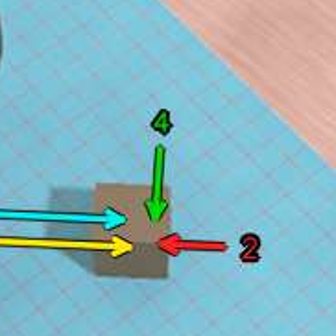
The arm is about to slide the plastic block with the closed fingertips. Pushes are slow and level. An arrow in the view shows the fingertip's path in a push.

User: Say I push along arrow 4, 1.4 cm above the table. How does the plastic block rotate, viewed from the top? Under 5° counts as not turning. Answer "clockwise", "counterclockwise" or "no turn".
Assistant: clockwise

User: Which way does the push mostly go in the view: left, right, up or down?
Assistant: down

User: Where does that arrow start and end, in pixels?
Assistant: From (160, 148) to (155, 217)
